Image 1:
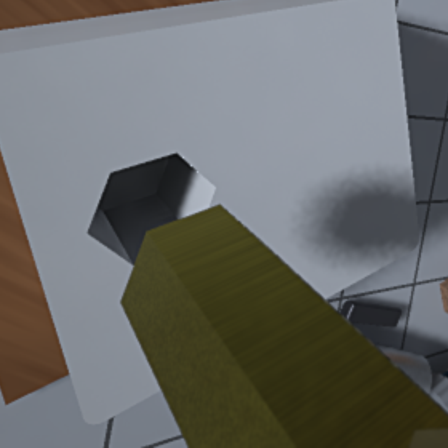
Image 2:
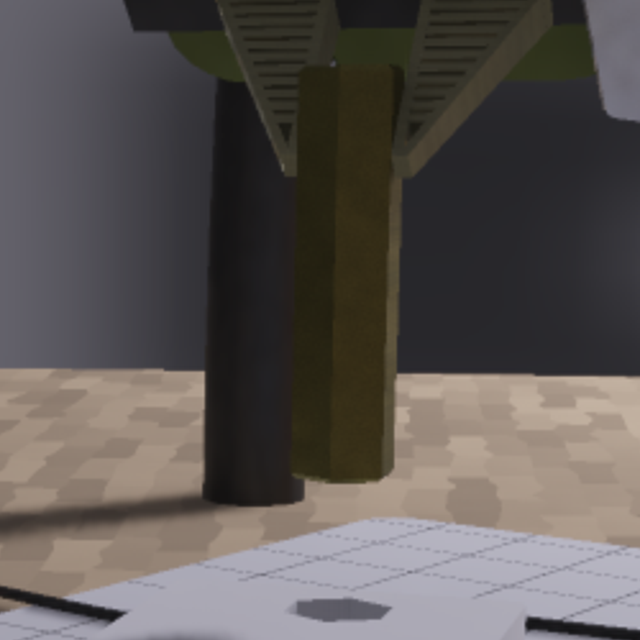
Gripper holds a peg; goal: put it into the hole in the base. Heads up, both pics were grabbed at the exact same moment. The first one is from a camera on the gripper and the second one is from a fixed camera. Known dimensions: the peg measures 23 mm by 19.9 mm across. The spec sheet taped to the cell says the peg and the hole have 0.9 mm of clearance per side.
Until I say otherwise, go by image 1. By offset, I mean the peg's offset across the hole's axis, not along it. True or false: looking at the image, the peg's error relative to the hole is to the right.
False

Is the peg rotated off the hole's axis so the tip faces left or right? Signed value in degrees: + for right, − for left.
0
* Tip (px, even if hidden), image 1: (194, 266)
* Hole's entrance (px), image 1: (155, 208)
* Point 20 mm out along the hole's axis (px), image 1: (183, 243)
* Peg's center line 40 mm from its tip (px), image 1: (298, 401)
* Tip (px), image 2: (342, 477)
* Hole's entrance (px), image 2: (338, 609)
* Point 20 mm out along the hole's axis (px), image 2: (340, 519)
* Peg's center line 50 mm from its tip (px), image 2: (347, 243)
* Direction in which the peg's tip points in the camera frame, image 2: [0.01, 0.98, 0.21]
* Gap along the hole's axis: 29.2 mm
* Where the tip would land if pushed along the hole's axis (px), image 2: (339, 608)
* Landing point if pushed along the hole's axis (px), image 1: (151, 210)

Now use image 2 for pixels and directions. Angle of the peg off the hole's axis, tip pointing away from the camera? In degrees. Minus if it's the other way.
0
